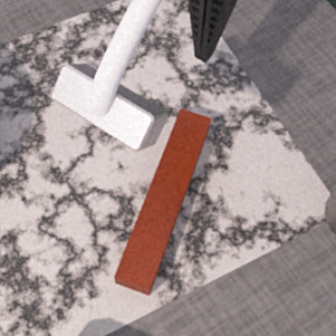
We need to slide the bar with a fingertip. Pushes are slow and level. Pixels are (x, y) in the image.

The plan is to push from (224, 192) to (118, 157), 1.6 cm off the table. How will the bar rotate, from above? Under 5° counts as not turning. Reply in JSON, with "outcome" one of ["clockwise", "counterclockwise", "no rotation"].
{"outcome": "counterclockwise"}

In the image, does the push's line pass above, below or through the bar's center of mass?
Above it

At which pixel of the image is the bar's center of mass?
(165, 196)

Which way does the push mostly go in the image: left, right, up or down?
left
